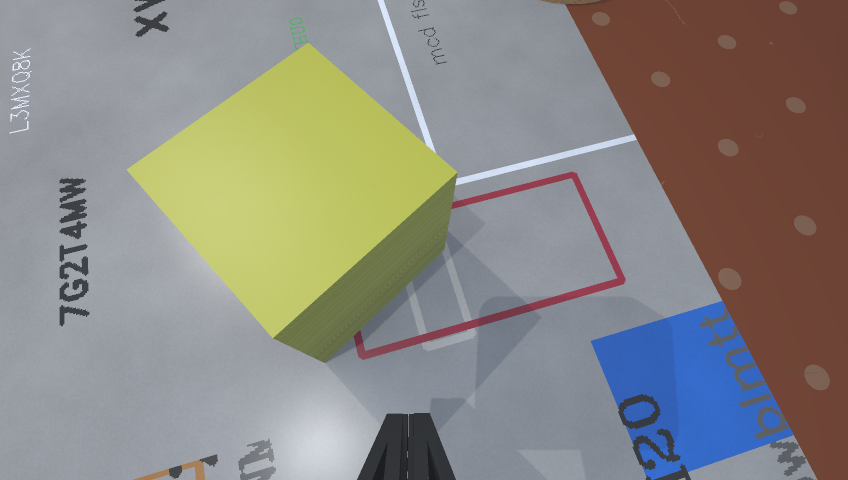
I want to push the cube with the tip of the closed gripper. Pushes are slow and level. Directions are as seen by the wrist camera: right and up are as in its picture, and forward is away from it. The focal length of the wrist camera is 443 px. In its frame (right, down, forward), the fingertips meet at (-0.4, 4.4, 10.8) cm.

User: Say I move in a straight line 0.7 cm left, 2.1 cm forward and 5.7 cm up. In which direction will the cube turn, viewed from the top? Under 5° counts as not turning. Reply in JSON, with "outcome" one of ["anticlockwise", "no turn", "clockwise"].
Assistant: {"outcome": "anticlockwise"}
